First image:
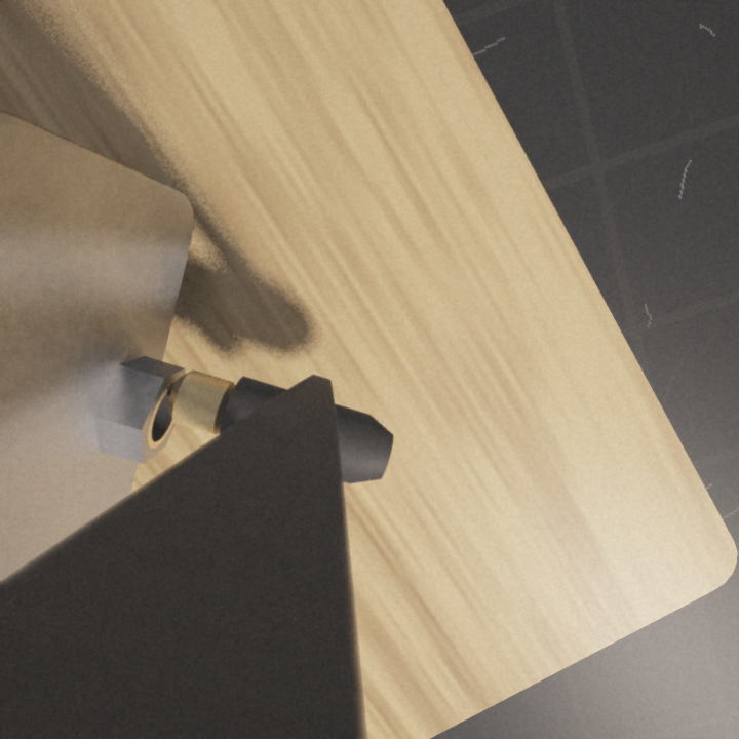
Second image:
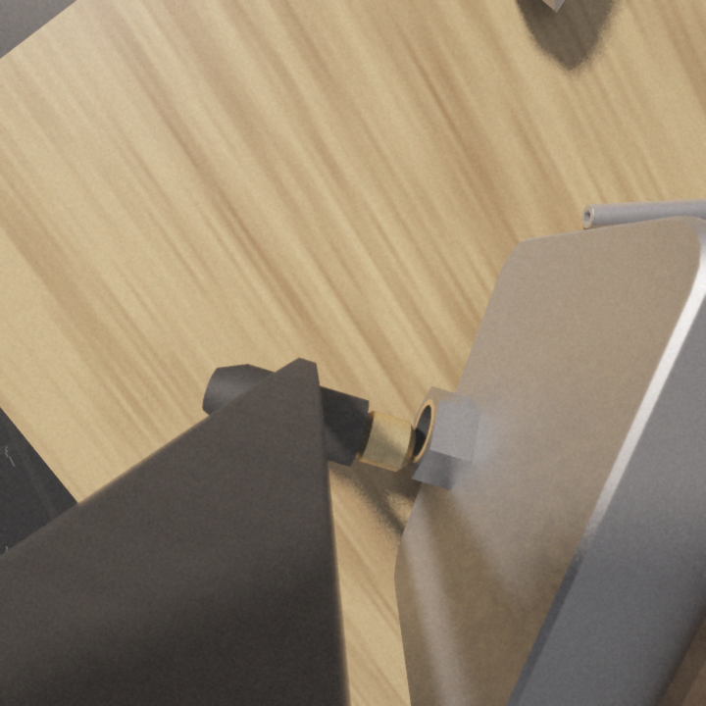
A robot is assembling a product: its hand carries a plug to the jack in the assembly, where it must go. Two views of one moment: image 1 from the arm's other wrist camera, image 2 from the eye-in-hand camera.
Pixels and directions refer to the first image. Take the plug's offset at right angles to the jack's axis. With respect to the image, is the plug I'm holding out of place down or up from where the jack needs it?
up

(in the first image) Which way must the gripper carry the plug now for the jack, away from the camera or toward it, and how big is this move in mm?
Away from the camera, 1.6 mm.

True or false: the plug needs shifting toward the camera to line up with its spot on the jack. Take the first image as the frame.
False
